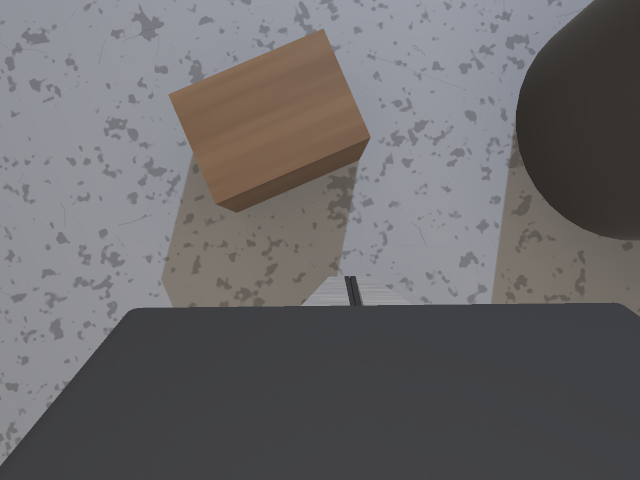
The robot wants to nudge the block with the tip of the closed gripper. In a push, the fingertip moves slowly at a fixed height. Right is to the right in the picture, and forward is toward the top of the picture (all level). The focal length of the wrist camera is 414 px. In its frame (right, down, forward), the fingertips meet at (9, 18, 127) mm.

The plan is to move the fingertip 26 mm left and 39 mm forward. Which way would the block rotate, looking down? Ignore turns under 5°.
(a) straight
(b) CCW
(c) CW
c

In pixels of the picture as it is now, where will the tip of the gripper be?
(265, 171)

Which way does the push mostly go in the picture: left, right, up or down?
up

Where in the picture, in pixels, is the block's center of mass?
(275, 131)

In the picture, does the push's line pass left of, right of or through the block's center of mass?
Left of it

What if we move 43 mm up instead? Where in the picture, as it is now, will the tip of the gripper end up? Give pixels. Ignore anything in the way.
(366, 326)
